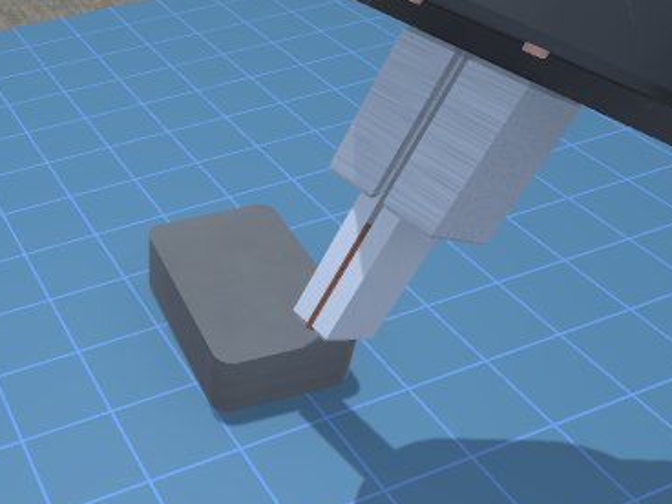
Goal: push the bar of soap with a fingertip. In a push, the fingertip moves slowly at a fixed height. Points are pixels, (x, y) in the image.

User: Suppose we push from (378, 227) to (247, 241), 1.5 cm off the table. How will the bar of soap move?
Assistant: It slides, and turns counterclockwise by about 20° (seen from above).

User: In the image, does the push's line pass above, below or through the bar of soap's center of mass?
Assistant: Above it

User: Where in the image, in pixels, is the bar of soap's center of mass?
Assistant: (244, 300)

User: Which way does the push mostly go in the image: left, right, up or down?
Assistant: left
